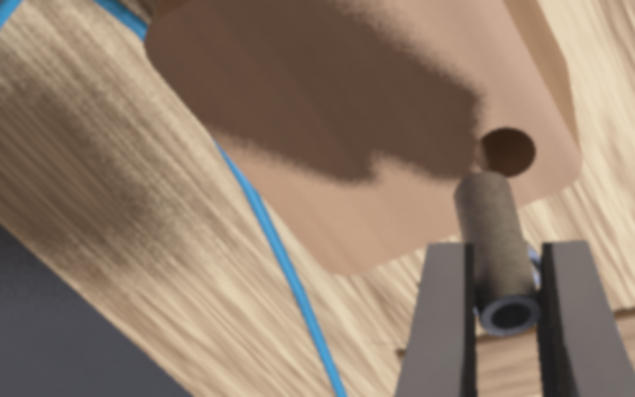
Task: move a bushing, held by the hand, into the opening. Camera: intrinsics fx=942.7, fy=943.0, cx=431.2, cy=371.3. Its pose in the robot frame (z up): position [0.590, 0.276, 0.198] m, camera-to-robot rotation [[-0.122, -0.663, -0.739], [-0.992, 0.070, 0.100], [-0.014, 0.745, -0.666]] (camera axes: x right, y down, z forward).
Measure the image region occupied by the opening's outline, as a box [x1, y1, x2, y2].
[474, 127, 536, 178]
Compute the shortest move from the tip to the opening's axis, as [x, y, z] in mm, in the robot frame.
[0.6, -4.2, 0.0]
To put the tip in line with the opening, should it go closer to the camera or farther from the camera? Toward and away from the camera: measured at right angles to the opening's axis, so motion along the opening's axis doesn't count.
closer
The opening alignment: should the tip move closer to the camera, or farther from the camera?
closer
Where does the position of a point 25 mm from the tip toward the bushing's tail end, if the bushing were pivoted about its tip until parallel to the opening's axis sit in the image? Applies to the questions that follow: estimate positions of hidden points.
(485, 301)
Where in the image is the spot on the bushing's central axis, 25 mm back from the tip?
(509, 312)
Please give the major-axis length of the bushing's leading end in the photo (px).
59 px
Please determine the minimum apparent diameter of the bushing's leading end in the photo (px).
42 px
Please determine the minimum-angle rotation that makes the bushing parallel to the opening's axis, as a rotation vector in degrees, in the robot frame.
[-8, 7, 0]
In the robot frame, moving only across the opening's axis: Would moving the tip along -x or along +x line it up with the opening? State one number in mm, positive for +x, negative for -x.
0.6
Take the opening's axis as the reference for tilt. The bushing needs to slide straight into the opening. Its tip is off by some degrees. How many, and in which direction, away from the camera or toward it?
7 degrees, toward the camera.
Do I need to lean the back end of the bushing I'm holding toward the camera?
Yes.
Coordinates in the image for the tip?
(482, 193)
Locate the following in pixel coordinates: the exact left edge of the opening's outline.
(474, 155)
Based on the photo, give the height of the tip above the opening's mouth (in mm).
9.6 mm
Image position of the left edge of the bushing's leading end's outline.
(453, 198)
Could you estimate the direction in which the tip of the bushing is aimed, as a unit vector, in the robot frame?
[0.12, 0.13, -0.98]
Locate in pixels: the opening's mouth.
(505, 153)
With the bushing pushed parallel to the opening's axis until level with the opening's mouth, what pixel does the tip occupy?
(481, 158)
